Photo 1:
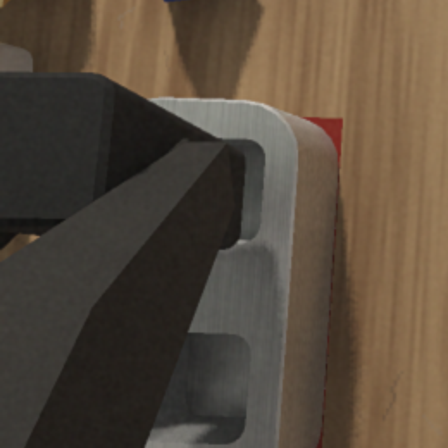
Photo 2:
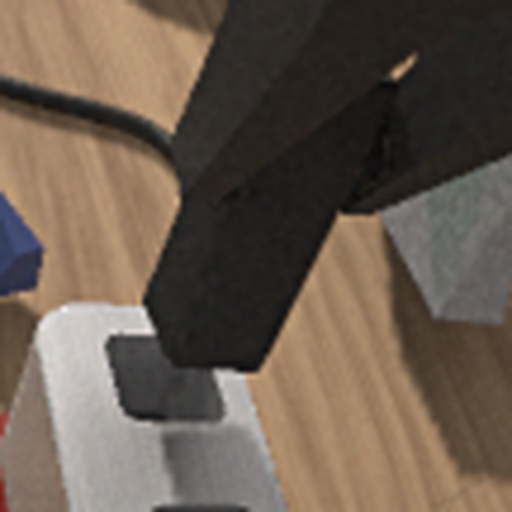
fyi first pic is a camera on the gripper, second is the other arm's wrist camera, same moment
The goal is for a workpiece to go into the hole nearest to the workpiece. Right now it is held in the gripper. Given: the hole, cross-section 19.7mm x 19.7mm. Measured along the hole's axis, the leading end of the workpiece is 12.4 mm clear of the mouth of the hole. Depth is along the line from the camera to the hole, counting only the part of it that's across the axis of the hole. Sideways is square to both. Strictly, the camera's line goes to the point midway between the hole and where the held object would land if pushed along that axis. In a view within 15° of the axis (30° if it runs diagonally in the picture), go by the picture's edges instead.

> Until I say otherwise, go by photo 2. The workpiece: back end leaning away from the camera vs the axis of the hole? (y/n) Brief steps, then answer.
Tip at (200, 336)
30 mm back along its center line: (267, 186)
If it were straight, that would be at (263, 197)
The difference has a component of 11.7 px away from the camera
At about 3.71 px/mm, that's 11.7 / 3.71 = 3.2 mm
Its back end leans asin(3.2 / 30) = 6° that way, so its tip points toward the camera
Answer: yes

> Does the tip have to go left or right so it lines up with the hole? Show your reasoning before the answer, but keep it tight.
Tip at (200, 336), hole at (165, 377)
Gap along the axis ≈ 12.4 mm
Pushed straight in, it lands at (177, 385)
Its miss has a component of 13.9 px right
Scale that way ≈ 5.82 px/mm
Offset = 13.9 / 5.82 = 2.4 mm
Answer: left
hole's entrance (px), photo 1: (210, 189)
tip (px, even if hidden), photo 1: (192, 198)
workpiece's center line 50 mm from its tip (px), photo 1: (46, 153)
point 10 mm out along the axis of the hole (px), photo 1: (189, 188)
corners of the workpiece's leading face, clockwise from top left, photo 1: (149, 152), (243, 152), (236, 245), (140, 245)
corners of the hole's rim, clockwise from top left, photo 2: (100, 332), (203, 338), (231, 424), (123, 421)
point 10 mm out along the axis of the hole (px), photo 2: (183, 338)
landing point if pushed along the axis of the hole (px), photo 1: (219, 199)

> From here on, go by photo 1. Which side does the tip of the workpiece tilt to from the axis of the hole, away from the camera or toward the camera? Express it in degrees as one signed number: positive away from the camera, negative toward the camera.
3

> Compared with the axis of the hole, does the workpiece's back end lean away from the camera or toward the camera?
toward
